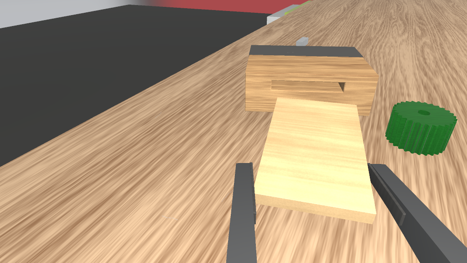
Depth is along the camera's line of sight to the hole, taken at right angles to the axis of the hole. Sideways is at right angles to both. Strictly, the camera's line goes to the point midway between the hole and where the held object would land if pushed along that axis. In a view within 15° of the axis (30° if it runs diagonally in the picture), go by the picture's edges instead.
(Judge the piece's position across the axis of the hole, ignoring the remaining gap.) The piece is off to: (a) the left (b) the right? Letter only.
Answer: b
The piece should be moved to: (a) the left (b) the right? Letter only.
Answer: a
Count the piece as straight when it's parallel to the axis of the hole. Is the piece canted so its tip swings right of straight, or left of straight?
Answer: Right
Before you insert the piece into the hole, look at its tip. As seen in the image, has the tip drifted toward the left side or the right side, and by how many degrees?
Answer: The right side, 9 degrees
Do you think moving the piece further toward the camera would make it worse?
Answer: No
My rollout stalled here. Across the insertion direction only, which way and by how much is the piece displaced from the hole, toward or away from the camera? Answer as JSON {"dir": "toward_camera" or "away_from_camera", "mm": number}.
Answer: {"dir": "away_from_camera", "mm": 6.5}
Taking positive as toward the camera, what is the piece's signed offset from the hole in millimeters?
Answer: -6.5 mm
